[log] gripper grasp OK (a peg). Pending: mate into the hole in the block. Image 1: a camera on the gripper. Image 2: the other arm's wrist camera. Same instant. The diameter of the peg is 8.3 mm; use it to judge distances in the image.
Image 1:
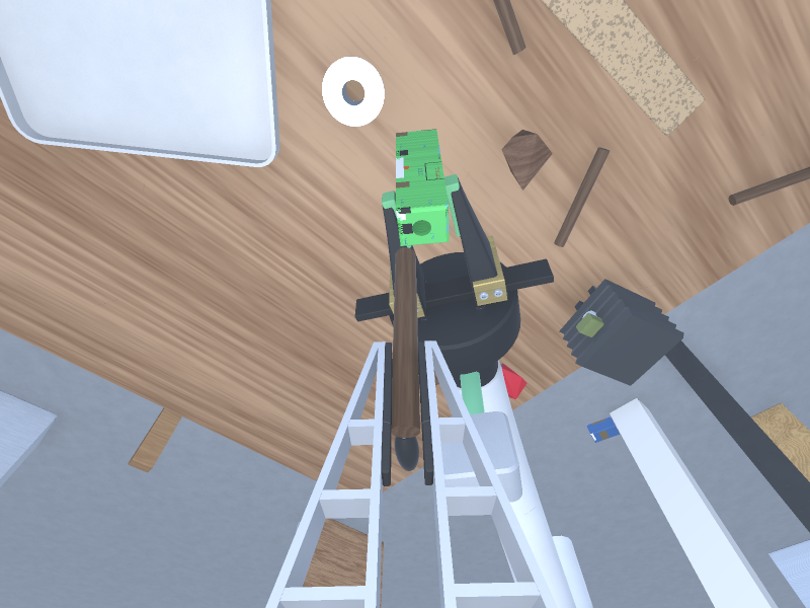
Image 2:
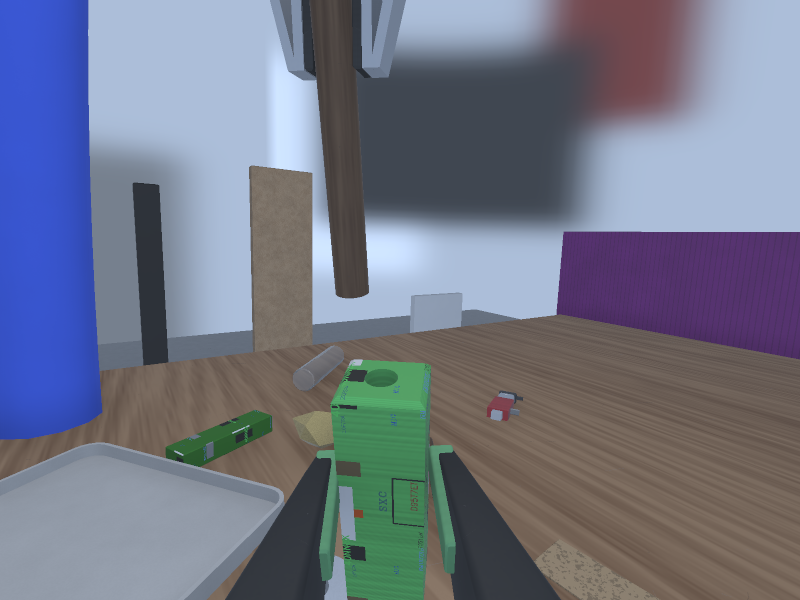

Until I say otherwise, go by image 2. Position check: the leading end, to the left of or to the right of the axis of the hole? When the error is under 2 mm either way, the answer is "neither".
Left
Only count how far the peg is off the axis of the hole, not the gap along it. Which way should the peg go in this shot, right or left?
It should go right.
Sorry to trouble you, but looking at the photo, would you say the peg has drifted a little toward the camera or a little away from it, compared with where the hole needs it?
away
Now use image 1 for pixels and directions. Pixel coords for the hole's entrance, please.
(421, 228)
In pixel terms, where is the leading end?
(405, 255)
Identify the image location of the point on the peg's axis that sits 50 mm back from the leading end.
(405, 358)
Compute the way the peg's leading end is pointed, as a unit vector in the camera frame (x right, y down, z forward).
[0.00, -0.74, 0.67]
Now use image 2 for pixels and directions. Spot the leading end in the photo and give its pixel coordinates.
(352, 292)
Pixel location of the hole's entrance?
(381, 377)
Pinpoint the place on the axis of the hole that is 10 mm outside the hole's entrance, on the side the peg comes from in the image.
(380, 342)
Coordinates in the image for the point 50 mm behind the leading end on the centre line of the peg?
(335, 62)
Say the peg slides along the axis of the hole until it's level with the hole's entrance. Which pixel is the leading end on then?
(356, 368)
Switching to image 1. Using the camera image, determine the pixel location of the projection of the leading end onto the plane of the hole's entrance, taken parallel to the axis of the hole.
(404, 222)
